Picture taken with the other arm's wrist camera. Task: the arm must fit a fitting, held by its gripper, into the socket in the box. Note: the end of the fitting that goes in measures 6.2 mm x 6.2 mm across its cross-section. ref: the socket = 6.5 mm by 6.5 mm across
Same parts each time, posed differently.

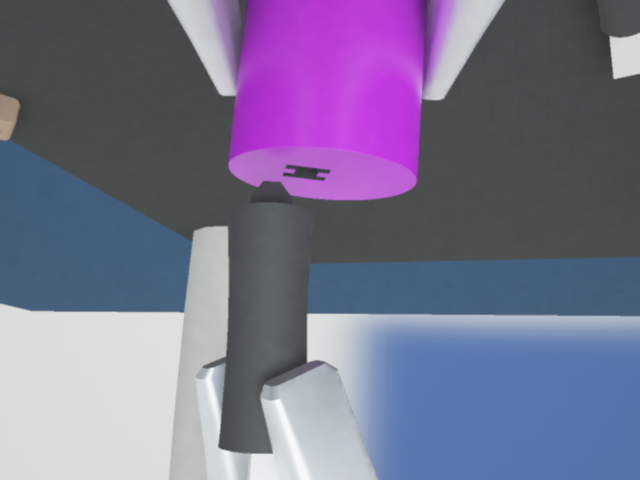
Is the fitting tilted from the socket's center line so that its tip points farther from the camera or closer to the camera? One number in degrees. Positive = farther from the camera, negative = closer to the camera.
2
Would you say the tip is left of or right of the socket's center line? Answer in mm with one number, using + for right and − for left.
-5.3

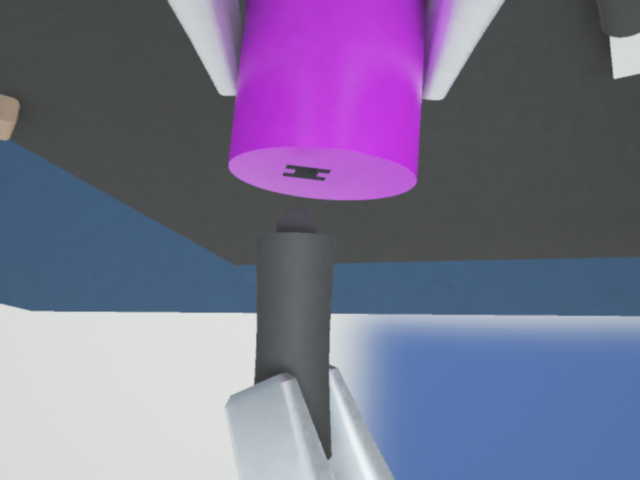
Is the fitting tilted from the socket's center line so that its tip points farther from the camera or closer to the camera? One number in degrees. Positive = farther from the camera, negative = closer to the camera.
-3
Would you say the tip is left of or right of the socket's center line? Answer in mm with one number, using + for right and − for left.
-1.0

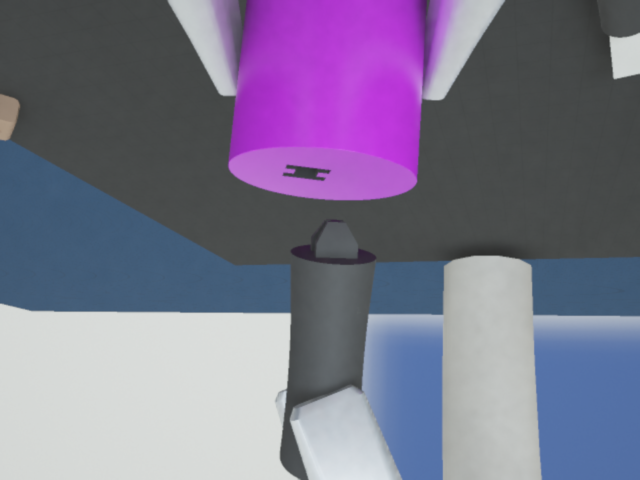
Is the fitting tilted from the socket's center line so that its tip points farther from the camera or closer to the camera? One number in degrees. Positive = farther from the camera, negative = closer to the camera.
-19
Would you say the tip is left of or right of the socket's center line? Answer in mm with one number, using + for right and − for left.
5.2

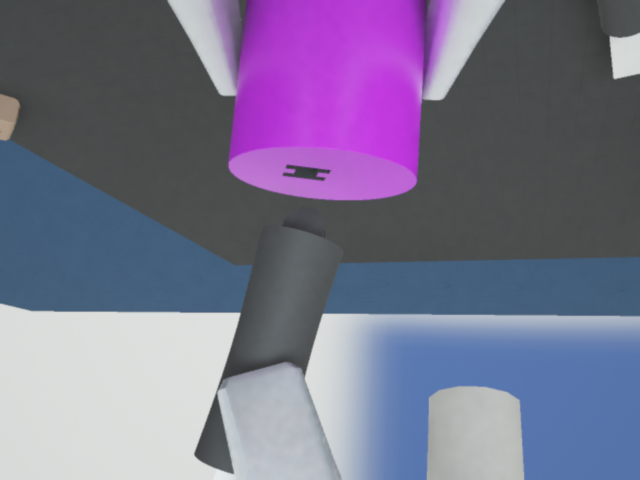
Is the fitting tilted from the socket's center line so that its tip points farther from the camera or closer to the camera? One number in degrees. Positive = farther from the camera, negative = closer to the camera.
2
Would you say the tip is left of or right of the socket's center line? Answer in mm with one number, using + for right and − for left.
1.3

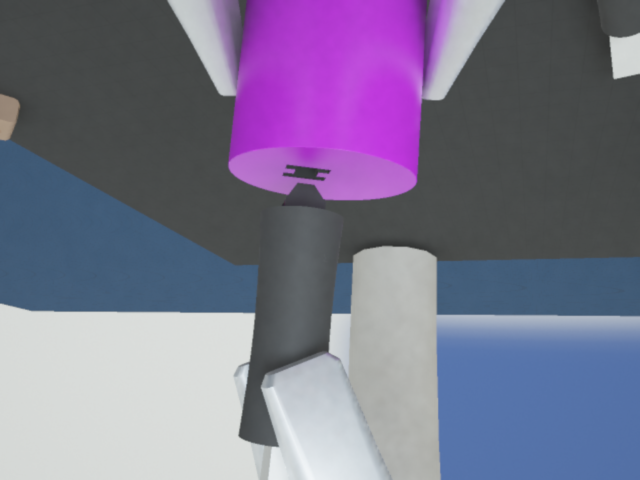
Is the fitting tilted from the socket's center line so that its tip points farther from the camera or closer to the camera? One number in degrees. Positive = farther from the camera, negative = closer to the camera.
0
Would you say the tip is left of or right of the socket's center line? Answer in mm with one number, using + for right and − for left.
0.0

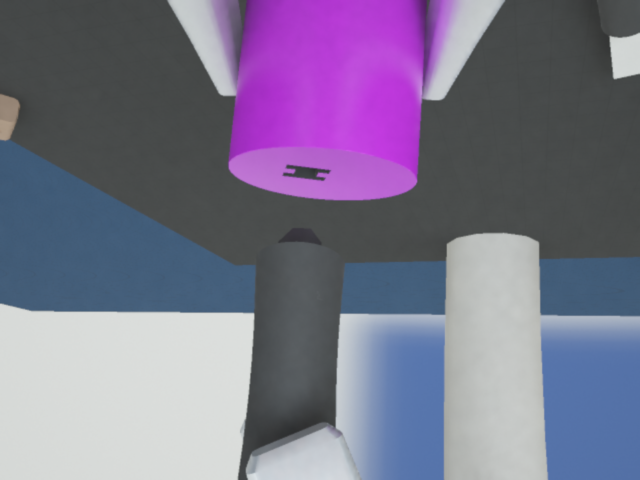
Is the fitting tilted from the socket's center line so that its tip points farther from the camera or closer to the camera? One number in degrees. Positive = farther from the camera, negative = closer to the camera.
15
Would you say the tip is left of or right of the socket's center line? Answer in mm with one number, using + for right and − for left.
0.2

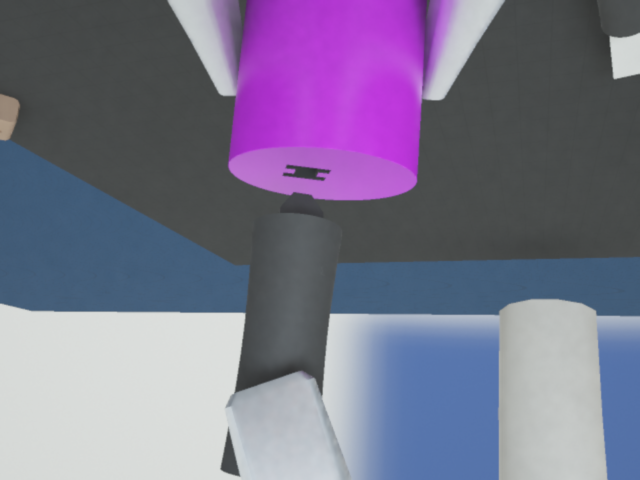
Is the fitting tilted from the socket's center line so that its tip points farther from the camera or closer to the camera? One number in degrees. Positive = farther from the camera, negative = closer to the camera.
5
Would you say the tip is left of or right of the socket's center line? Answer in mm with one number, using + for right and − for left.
-0.4

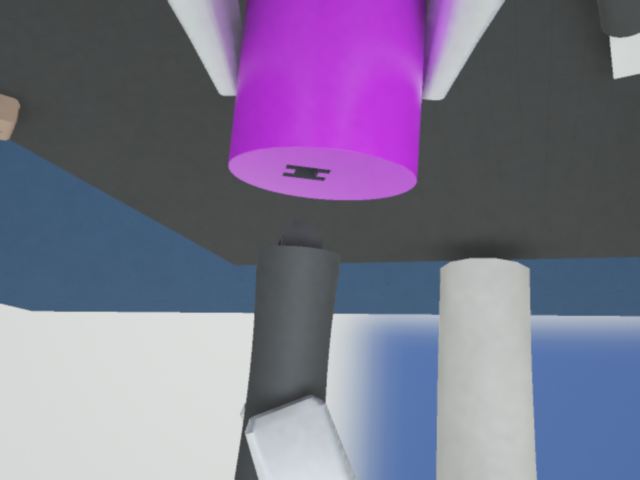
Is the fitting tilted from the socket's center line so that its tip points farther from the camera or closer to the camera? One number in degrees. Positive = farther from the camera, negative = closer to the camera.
0
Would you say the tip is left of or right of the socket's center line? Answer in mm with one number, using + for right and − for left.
0.0
